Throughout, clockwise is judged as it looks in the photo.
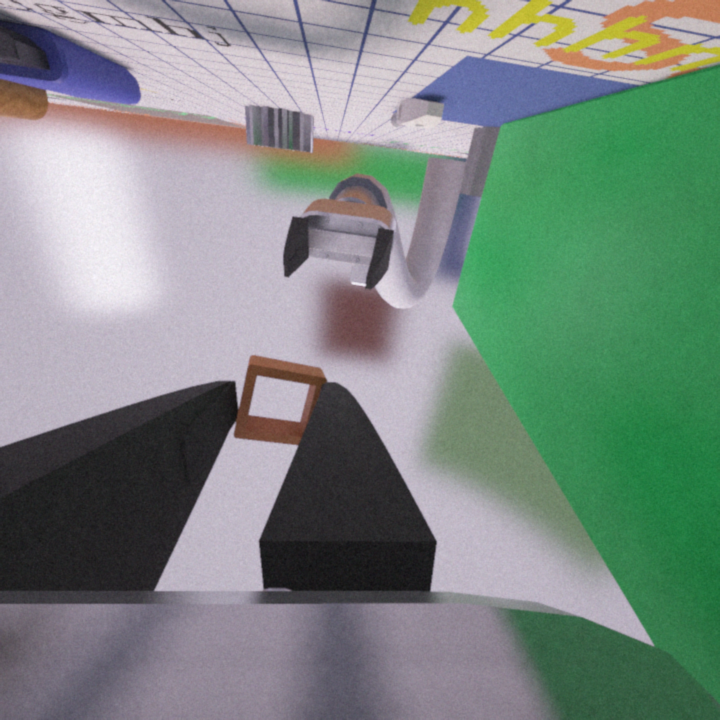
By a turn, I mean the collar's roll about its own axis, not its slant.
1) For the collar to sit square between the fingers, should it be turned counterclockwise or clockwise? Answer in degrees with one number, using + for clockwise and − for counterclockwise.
-15
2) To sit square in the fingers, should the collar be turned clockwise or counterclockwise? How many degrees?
15° counterclockwise
